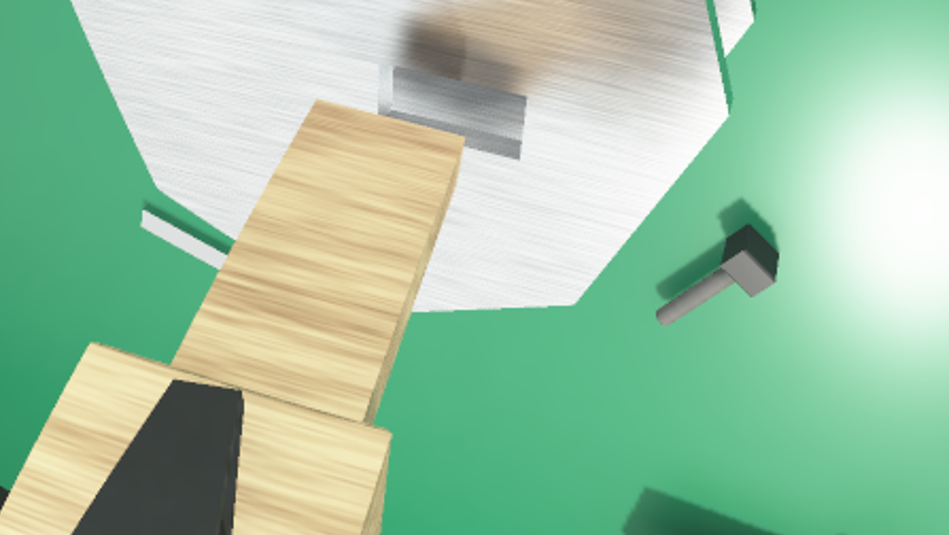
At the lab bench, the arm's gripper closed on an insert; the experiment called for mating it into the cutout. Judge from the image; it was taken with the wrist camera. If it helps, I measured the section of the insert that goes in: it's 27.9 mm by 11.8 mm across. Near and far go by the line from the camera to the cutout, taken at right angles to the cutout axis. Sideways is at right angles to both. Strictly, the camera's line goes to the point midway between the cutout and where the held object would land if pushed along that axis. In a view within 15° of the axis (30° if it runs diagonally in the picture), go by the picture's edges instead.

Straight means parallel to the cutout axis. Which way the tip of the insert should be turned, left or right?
It should be turned to the right.
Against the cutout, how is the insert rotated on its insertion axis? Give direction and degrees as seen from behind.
Clockwise 7°
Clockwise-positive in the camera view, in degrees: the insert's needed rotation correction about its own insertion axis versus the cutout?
-7°
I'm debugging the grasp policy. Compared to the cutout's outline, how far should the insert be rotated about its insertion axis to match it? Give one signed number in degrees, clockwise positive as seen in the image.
-7°
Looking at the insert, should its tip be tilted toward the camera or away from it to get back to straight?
away
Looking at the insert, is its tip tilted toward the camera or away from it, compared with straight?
toward
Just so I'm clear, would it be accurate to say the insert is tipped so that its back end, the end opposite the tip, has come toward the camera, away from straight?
No
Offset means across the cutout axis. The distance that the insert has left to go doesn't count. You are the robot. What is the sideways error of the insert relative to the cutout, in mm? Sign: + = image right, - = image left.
-5.2 mm
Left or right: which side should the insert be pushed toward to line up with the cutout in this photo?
right
